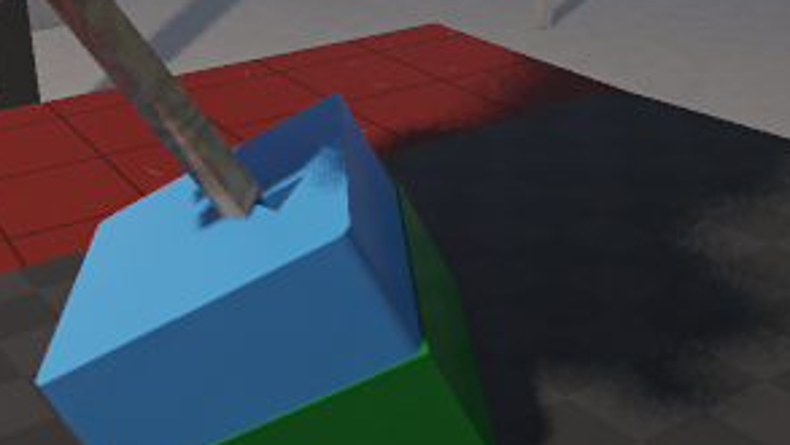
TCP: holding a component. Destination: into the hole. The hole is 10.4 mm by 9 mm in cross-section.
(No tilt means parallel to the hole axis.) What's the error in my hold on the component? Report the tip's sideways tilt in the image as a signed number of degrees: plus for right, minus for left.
5°
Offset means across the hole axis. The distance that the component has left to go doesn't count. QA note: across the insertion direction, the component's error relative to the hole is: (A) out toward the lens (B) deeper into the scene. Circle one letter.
B
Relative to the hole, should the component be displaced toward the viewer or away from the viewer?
Toward the viewer
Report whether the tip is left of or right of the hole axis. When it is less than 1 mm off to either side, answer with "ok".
left
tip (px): (243, 207)
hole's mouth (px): (278, 196)
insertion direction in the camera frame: [0.54, 0.76, 0.36]
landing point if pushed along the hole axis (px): (245, 209)
